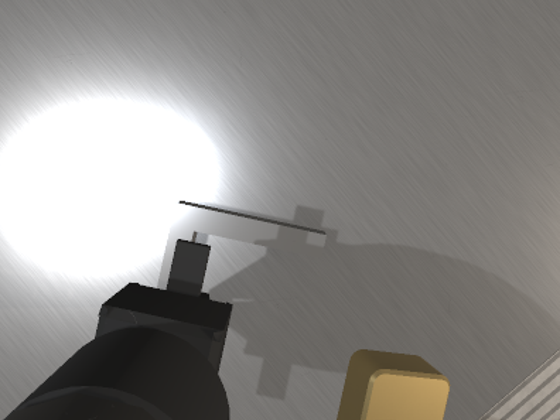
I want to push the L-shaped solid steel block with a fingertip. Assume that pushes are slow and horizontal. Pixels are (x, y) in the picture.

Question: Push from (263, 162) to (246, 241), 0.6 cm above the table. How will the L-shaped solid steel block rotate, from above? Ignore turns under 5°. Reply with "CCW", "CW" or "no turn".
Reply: CW
